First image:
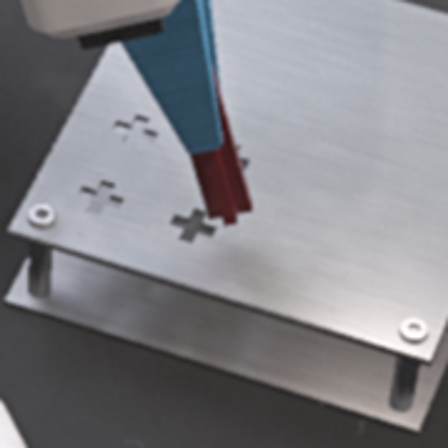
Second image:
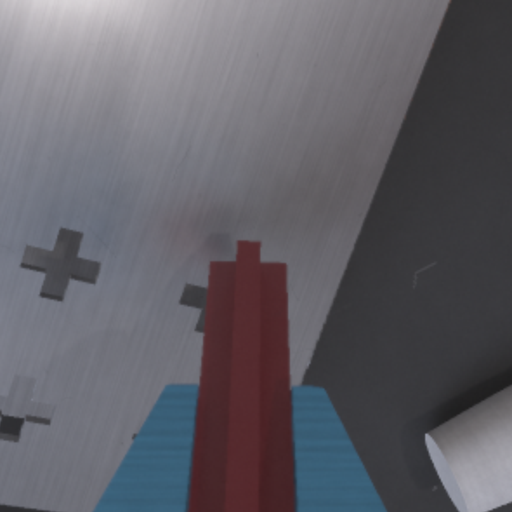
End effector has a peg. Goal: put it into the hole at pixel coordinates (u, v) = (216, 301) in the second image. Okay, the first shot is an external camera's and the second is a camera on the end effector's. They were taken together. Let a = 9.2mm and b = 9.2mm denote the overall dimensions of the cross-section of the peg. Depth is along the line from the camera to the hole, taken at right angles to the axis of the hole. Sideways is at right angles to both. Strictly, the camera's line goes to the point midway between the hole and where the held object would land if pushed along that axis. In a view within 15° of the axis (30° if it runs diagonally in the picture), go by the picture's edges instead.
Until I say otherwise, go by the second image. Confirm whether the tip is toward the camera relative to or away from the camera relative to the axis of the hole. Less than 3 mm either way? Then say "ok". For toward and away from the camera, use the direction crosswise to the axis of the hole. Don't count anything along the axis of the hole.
toward
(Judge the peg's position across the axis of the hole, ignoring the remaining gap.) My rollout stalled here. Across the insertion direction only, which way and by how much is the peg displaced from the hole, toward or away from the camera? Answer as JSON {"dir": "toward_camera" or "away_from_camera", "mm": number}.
{"dir": "toward_camera", "mm": 5.6}
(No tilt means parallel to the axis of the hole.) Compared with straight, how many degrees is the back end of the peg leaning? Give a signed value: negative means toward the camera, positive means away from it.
+12°
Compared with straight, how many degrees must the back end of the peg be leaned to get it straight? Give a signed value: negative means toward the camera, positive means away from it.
-12°
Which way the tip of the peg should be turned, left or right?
It should be turned to the left.
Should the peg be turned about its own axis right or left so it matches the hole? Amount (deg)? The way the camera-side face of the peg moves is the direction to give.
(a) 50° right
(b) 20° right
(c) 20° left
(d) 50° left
b
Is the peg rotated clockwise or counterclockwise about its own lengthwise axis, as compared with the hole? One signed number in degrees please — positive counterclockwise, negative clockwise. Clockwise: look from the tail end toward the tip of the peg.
20
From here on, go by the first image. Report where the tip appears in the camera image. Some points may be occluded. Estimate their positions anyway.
[231, 212]
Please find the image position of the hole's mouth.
[193, 225]
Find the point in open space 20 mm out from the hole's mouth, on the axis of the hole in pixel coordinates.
[199, 158]
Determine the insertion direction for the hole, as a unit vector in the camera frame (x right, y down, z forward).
[0.00, 0.60, 0.80]
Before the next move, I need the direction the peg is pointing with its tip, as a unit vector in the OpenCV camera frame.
[0.29, 0.74, 0.60]
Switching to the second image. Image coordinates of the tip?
[248, 270]
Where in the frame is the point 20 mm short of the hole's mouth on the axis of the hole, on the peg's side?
[247, 378]
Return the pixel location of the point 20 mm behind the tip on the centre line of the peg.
[244, 401]
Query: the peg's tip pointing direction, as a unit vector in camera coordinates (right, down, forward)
[-0.01, -0.57, 0.82]
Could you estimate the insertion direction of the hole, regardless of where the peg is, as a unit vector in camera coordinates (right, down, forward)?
[-0.24, -0.29, 0.93]
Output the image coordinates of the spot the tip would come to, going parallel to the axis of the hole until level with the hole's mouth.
[236, 248]
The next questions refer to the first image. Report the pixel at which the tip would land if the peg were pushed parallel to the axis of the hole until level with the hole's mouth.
[228, 236]
